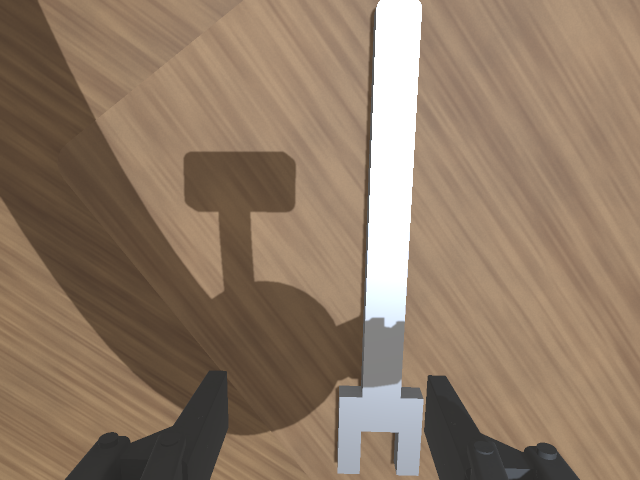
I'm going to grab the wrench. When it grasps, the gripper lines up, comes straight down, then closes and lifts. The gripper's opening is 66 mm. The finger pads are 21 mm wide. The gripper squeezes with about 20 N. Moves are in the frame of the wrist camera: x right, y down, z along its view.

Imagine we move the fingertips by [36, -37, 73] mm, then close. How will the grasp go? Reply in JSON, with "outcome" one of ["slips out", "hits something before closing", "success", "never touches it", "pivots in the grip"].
{"outcome": "success"}
